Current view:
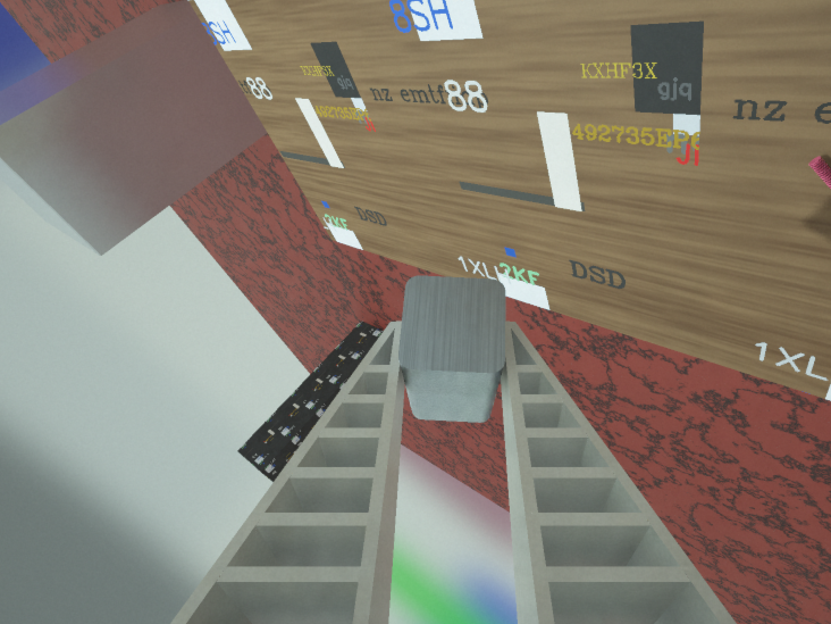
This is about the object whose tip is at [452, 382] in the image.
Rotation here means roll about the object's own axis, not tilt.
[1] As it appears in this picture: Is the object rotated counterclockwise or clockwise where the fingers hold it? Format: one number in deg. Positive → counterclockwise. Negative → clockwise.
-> -3.0
